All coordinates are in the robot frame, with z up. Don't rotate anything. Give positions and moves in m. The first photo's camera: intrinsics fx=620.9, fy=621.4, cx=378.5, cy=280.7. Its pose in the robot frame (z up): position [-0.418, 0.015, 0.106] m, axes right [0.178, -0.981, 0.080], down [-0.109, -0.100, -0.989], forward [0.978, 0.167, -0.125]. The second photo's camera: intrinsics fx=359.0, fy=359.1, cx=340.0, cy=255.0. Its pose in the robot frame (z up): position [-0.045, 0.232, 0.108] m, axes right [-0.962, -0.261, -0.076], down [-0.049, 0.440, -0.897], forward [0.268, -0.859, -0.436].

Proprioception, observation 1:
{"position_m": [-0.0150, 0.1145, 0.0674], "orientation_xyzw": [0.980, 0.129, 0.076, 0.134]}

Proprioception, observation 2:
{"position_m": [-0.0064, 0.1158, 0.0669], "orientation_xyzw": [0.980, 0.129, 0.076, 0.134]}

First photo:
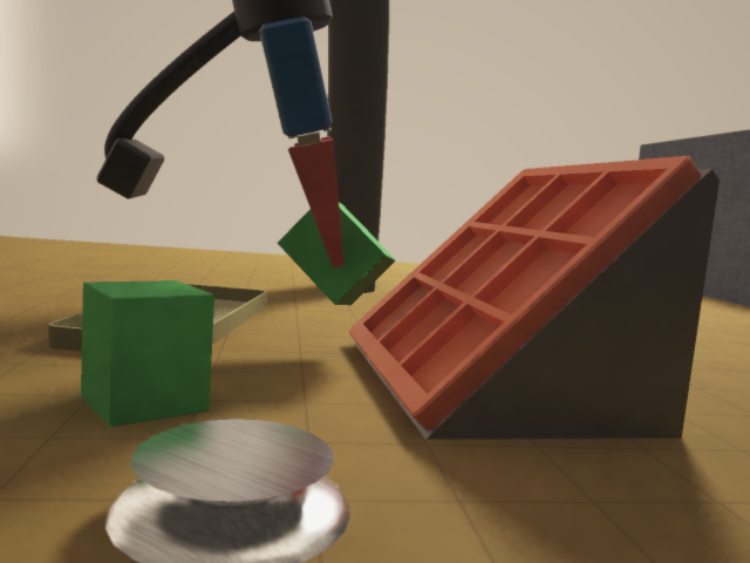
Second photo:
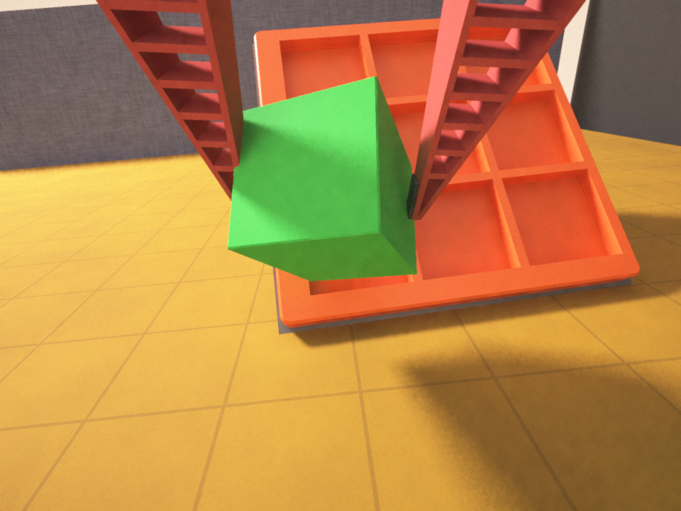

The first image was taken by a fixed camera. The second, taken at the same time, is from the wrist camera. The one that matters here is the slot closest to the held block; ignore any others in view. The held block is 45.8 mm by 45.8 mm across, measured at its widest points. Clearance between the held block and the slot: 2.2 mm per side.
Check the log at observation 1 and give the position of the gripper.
[-0.0150, 0.1145, 0.0674]
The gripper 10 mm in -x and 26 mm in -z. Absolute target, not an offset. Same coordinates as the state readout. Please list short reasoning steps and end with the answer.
Now at [-0.0064, 0.1158, 0.0669]
Move by [-0.0100, 0.0000, -0.0260]
x: -0.0064 - 0.0100 = -0.0164
y: 0.1158 + 0.0000 = 0.1158
z: 0.0669 - 0.0260 = 0.0409
Answer: [-0.0164, 0.1158, 0.0409]
